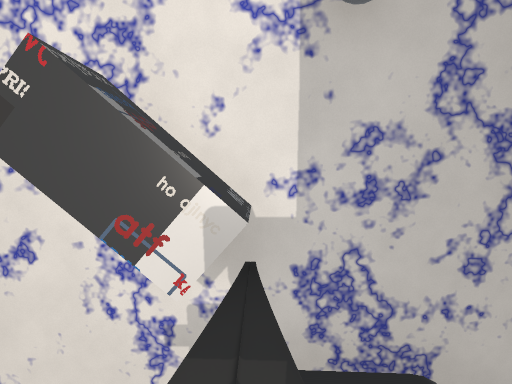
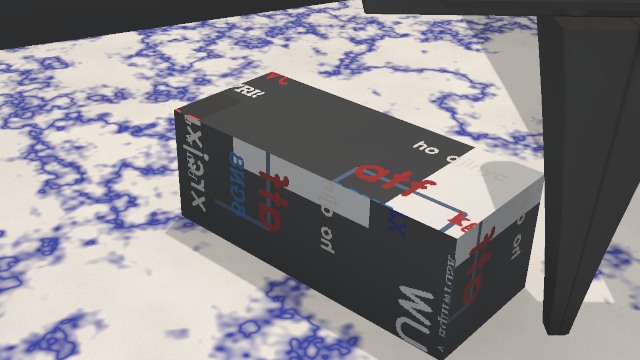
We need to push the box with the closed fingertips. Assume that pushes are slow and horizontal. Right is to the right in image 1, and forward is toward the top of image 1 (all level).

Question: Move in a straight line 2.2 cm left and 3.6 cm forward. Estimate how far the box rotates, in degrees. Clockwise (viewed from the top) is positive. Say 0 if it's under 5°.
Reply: -9

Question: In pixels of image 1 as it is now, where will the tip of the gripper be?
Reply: [213, 206]

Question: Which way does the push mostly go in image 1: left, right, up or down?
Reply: up
